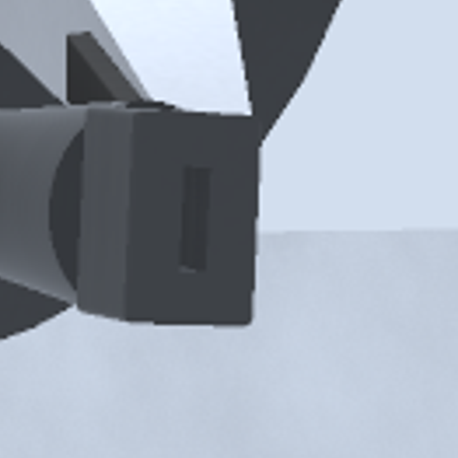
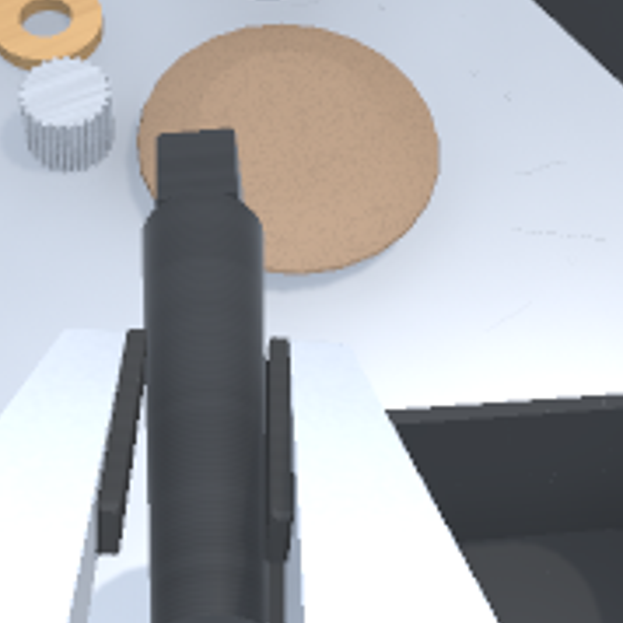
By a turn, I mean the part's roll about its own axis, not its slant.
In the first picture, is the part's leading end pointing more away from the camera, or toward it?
Toward
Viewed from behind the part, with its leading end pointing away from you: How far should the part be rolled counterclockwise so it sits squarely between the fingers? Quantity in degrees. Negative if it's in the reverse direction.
-9
